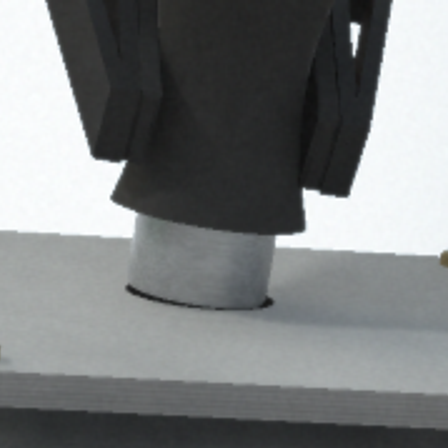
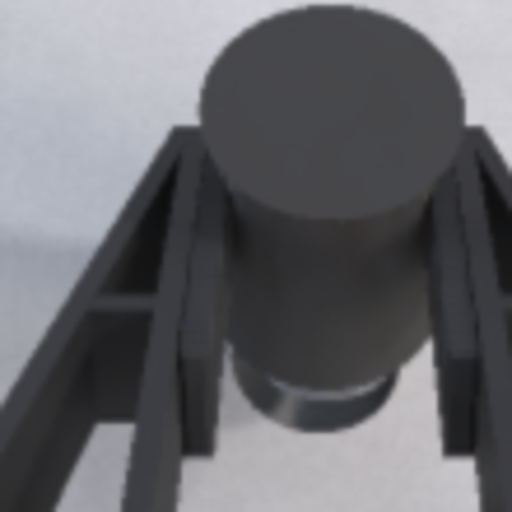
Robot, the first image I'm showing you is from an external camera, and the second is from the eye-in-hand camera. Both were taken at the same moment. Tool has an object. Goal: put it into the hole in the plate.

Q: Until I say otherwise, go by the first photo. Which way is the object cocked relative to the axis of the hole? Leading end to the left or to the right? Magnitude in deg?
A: 4° left
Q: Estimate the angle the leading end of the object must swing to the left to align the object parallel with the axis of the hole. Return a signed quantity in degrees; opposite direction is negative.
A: -4
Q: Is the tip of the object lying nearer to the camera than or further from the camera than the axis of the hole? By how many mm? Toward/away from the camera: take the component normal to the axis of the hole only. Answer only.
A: 2.2 mm nearer
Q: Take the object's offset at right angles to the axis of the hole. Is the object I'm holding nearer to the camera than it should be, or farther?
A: It's nearer than it should be.
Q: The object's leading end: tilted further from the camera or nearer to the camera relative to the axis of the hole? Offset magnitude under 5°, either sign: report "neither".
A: neither
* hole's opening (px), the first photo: [199, 294]
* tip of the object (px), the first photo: [195, 293]
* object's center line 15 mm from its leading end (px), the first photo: [219, 144]
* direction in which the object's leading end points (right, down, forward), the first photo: [-0.16, 0.94, 0.30]
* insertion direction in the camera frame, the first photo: [-0.10, 0.95, 0.31]
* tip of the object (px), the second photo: [325, 334]
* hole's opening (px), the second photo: [316, 357]
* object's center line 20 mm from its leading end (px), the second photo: [329, 213]
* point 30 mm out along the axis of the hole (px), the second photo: [344, 170]
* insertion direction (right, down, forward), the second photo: [-0.08, 0.63, 0.77]
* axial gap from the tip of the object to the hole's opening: 0.5 mm
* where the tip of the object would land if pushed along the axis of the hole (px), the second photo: [325, 337]
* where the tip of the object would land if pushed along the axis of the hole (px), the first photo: [194, 298]
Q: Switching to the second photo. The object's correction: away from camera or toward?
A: Toward the camera.
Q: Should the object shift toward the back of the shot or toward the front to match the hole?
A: Toward the front
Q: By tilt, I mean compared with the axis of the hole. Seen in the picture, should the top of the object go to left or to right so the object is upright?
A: right
